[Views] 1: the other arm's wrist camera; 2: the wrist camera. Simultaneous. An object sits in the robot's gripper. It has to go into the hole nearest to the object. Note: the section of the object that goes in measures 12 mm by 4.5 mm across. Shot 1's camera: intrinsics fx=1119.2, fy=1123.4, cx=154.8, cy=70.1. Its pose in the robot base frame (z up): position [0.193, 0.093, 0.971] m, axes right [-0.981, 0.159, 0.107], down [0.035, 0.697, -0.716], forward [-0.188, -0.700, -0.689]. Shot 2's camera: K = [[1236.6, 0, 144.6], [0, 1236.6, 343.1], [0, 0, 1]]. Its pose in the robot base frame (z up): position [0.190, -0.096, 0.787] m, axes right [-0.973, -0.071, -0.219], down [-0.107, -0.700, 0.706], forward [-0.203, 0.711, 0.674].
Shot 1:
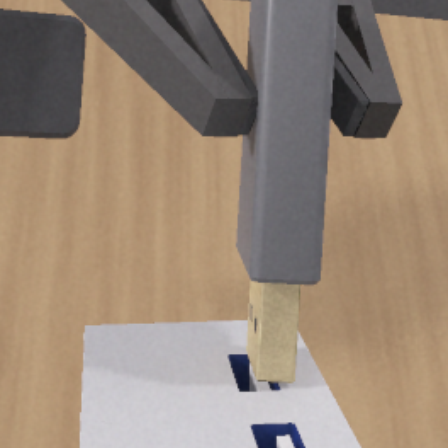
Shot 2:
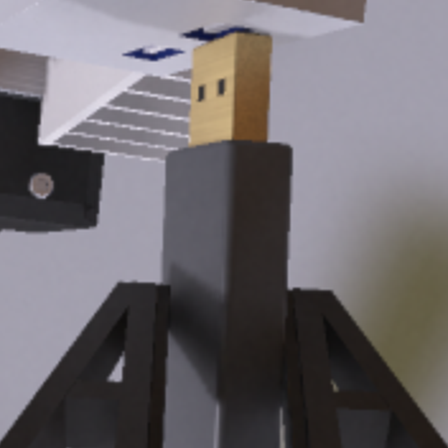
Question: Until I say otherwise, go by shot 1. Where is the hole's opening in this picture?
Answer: [252, 371]
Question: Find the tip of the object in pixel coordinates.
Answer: [269, 366]
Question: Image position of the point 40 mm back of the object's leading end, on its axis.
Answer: [289, 30]
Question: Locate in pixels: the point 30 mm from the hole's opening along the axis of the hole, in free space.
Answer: [250, 121]
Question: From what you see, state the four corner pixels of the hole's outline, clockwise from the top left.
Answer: [227, 354], [265, 353], [281, 390], [239, 392]
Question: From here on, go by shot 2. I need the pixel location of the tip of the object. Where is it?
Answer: [231, 41]
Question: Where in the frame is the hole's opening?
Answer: [216, 33]
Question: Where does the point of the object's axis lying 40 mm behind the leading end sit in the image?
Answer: [216, 392]
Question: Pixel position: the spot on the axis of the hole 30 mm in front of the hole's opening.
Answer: [182, 297]
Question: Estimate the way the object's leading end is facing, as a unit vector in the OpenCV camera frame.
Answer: [0.04, -1.00, -0.06]
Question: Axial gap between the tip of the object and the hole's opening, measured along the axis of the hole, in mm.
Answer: 0.6 mm
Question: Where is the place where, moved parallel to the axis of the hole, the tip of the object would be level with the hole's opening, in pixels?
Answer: [232, 36]
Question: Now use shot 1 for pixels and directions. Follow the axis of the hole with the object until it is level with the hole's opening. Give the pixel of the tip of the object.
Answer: [269, 371]
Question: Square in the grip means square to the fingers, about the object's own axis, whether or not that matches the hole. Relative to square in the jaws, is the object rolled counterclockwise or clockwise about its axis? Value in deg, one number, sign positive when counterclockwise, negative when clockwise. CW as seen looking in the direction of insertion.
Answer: -23
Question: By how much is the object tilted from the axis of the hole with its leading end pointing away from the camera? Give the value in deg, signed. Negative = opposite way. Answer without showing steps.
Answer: -3
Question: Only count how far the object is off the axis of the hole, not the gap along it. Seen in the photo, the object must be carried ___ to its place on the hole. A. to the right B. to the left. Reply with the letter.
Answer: B
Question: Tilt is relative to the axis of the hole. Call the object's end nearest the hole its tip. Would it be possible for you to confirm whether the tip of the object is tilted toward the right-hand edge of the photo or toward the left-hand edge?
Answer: It is tilted toward the left-hand edge.
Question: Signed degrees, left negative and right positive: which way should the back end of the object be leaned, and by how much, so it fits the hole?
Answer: -4°
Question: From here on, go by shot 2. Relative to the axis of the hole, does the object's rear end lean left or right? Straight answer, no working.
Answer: Right
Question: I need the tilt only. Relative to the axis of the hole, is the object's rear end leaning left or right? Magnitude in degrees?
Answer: Right, 5°
